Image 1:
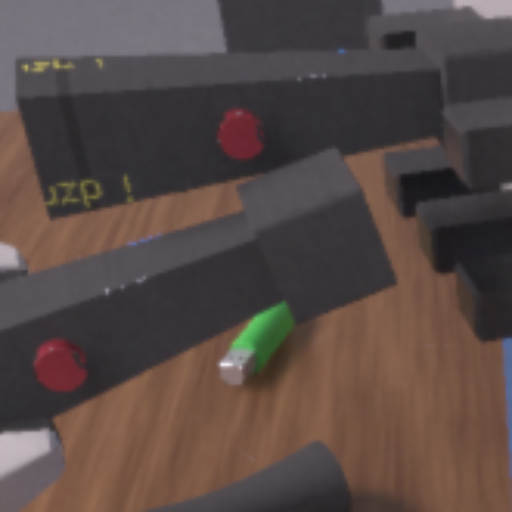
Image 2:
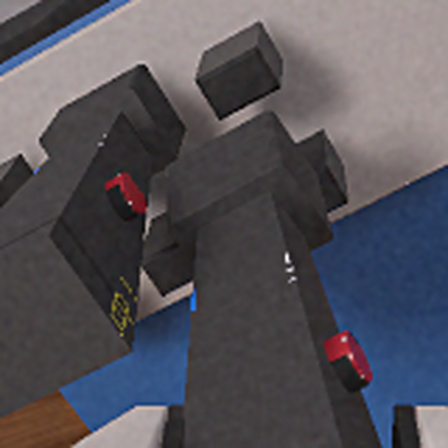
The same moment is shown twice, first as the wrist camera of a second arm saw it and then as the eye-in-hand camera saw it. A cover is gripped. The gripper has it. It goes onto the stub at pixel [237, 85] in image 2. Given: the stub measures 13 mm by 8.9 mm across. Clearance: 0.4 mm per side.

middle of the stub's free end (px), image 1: (452, 147)
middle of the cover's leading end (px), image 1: (367, 214)
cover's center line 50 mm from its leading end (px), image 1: (66, 334)
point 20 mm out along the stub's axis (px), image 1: (323, 163)
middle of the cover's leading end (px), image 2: (242, 172)
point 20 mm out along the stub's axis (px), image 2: (231, 121)
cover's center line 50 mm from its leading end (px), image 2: (275, 389)
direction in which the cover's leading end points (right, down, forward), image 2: [-0.13, -0.55, 0.83]
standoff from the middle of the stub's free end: 13.7 mm
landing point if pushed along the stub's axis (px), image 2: (245, 144)
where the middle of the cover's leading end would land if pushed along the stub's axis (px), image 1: (450, 203)
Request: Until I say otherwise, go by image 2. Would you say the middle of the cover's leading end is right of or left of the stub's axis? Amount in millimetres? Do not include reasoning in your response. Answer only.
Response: right, 2.9 mm
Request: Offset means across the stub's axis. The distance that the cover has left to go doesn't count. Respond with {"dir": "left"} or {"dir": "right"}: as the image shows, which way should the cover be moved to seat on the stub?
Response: {"dir": "left"}
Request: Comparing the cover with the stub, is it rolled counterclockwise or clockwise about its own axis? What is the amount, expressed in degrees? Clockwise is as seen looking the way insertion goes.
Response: counterclockwise, 1 degree
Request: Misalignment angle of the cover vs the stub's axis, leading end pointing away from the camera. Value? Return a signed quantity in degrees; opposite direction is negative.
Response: -11
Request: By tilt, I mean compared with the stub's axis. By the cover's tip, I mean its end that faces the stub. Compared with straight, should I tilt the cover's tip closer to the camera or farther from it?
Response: Farther from the camera.
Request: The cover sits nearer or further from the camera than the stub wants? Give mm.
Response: Further, 10.9 mm.
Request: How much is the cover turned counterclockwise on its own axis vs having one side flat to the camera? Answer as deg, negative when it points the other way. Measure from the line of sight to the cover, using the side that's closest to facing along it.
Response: 24
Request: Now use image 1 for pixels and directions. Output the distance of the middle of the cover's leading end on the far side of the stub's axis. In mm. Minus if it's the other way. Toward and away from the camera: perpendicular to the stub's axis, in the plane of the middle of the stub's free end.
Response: 7.8
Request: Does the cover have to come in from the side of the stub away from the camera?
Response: Yes
